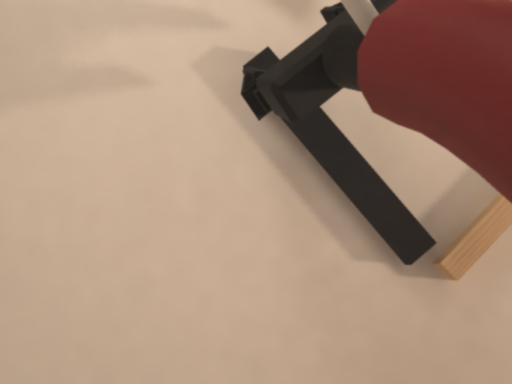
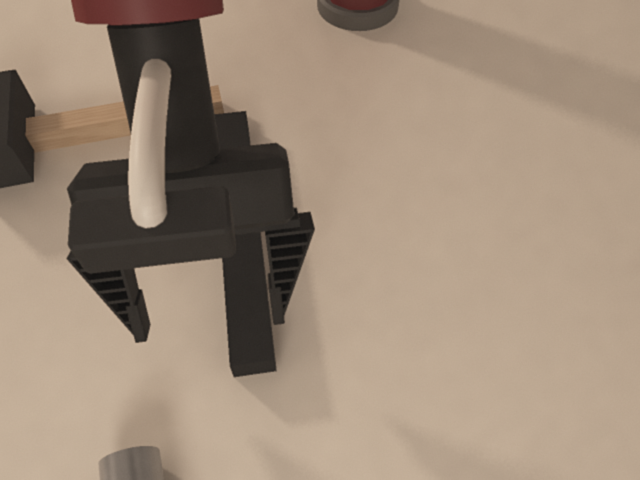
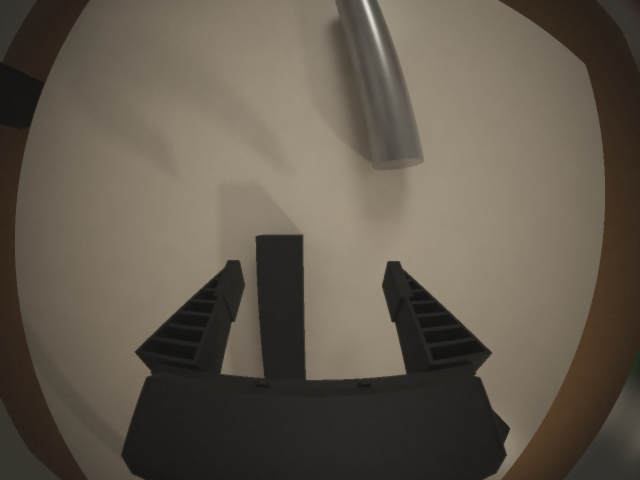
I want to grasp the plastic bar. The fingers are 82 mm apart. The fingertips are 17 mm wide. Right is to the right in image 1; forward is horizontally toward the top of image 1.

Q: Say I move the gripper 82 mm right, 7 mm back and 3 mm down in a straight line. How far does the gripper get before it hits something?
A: All the way
